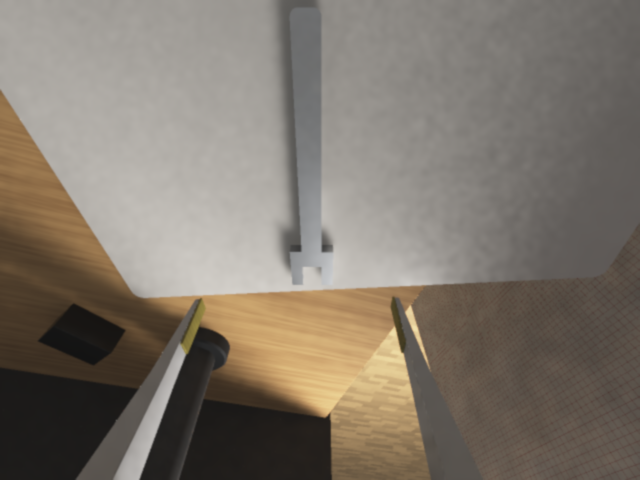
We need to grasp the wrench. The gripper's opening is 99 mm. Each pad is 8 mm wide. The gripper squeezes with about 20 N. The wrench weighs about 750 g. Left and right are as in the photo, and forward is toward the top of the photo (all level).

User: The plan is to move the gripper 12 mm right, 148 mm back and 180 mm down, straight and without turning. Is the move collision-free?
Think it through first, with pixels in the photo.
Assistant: Path of the gripper's tip: (297, 302) to (321, 273)
Height above the table: 173 mm to -7 mm
After 224 mm, a finger hits the table at (281, 276).
Answer: No.

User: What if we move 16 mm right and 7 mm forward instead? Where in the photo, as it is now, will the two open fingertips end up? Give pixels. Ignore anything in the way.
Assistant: (230, 293) and (423, 292)

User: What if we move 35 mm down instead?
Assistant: (222, 259) and (380, 258)

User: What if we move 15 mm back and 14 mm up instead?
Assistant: (202, 342) and (392, 341)

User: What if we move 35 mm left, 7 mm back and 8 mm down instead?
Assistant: (149, 299) and (323, 298)
